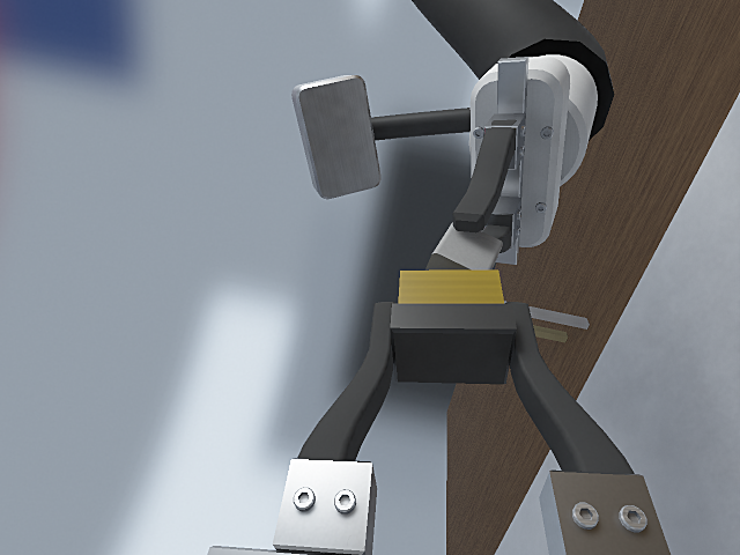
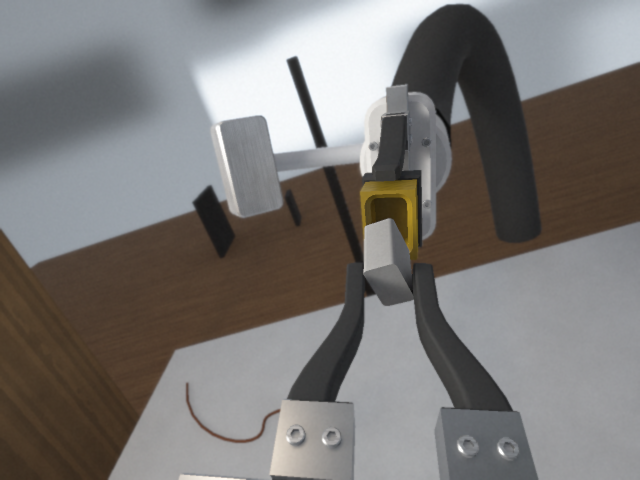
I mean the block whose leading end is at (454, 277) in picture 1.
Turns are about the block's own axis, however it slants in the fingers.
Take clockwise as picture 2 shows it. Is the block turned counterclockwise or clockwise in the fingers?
counterclockwise
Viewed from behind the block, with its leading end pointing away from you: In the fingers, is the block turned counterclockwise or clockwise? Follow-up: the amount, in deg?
counterclockwise, 23 degrees
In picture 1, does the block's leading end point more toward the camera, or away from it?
toward
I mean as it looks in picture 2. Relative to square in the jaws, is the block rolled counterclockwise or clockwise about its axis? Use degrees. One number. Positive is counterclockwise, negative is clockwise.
23
